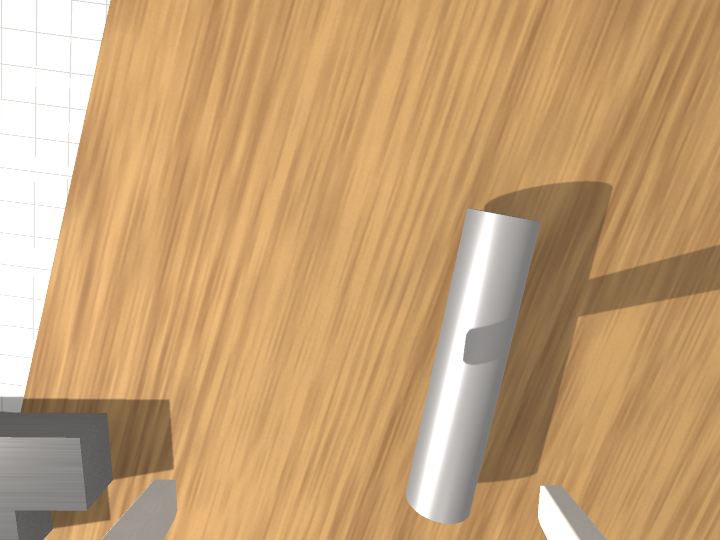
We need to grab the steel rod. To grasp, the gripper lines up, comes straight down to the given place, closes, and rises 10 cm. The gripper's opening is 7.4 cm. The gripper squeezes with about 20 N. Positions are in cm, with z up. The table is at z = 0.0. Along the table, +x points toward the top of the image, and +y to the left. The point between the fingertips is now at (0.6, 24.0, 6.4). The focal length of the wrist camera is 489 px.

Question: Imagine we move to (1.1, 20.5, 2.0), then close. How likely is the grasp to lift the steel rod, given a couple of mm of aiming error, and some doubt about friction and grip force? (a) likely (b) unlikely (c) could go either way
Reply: b

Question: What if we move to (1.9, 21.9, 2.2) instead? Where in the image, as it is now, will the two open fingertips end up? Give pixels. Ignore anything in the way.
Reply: (301, 360) and (560, 364)

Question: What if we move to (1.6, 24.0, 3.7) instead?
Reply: (213, 394) and (503, 398)

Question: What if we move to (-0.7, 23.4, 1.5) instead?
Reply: (256, 431) and (496, 435)

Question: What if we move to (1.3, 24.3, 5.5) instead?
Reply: (175, 441) and (510, 446)
